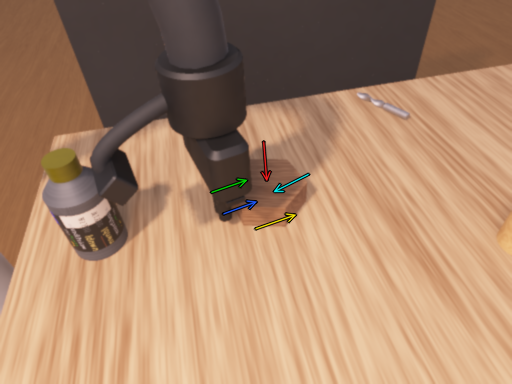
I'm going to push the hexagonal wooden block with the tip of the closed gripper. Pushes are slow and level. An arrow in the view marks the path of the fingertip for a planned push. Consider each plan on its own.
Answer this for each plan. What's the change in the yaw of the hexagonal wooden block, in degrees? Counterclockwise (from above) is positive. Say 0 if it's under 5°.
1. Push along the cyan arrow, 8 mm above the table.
0
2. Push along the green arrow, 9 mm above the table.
-24
